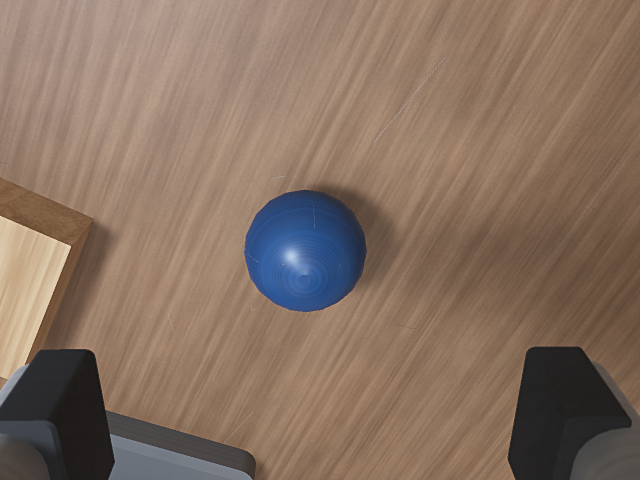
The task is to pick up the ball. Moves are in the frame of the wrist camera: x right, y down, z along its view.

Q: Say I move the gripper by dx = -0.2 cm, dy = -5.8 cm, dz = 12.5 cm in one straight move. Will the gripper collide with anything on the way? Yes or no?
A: No

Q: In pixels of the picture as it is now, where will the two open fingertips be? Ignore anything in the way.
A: (220, 155) and (400, 154)

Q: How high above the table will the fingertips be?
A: 3.0 cm

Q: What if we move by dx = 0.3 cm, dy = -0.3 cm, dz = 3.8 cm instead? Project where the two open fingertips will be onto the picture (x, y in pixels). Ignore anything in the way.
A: (179, 346) and (475, 344)
